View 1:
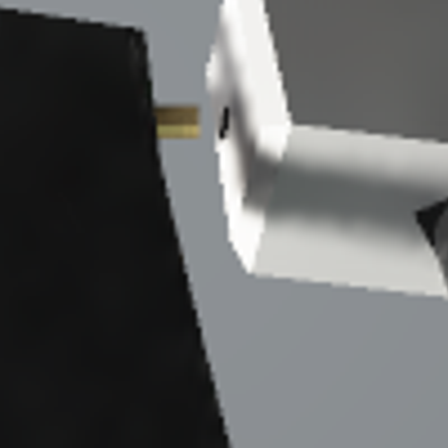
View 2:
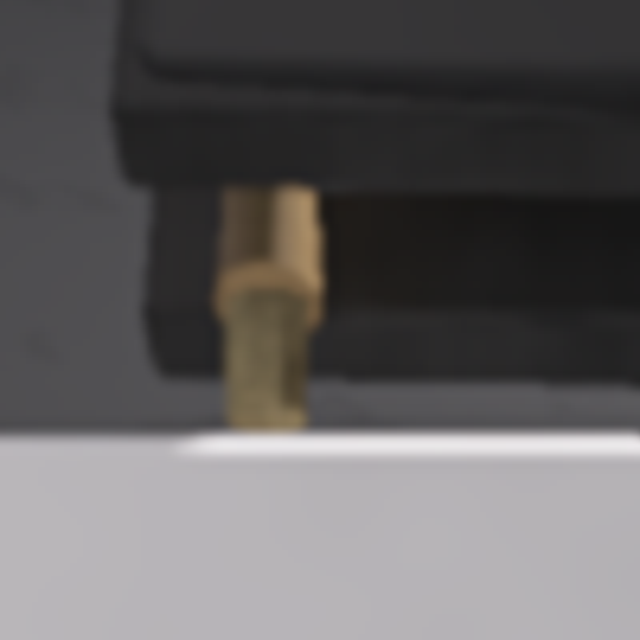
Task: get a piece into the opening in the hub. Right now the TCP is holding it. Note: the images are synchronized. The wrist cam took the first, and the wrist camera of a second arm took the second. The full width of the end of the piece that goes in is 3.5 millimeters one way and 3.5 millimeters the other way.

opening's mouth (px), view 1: (224, 124)
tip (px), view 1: (198, 122)
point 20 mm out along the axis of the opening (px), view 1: (42, 102)
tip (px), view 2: (266, 423)
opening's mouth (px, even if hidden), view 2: (260, 478)
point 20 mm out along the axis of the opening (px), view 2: (274, 109)
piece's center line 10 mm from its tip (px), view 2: (269, 220)
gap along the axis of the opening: 2.9 mm
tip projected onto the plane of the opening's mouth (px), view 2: (264, 478)
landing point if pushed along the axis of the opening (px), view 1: (224, 125)
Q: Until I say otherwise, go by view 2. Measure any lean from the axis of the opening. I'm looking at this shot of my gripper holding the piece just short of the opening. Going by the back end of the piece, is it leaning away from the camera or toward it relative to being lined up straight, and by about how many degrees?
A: Toward the camera, 8°
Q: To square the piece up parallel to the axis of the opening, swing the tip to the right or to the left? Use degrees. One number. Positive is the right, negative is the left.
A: -1
